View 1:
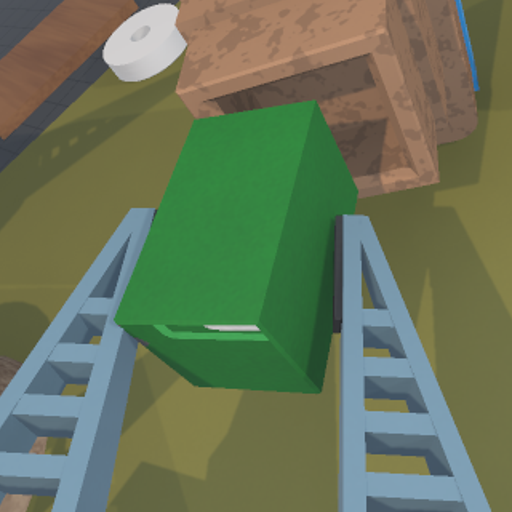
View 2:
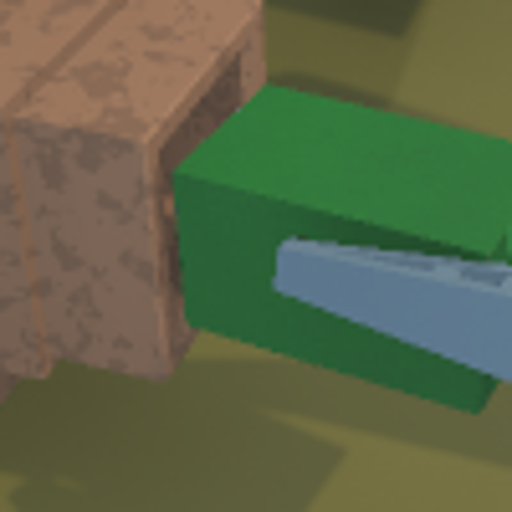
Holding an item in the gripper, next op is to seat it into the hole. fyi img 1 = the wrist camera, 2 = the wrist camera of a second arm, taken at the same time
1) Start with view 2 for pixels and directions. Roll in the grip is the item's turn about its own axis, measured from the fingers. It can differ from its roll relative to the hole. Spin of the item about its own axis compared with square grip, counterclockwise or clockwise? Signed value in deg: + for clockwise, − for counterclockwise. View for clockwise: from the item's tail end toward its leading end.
-22
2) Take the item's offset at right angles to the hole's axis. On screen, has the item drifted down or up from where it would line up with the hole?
Down
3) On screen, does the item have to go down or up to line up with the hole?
Up
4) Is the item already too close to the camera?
Yes
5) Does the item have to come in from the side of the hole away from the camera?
No
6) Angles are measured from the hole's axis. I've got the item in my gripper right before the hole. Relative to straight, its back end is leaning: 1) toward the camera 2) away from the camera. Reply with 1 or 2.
1
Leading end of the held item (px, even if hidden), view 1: (279, 154)
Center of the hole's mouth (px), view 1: (315, 141)
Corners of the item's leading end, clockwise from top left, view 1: (198, 119), (314, 100), (355, 187), (251, 197)
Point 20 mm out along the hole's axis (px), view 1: (307, 248)
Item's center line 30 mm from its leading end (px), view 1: (228, 332)
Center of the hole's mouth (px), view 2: (216, 187)
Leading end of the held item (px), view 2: (223, 202)
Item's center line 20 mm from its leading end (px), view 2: (393, 247)
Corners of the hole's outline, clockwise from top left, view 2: (251, 48), (259, 215), (180, 331), (165, 154)
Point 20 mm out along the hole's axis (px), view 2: (387, 221)
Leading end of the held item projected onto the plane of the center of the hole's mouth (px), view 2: (197, 197)
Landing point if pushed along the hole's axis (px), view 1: (281, 140)
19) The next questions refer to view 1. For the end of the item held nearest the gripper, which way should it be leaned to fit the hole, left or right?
right
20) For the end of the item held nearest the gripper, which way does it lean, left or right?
left
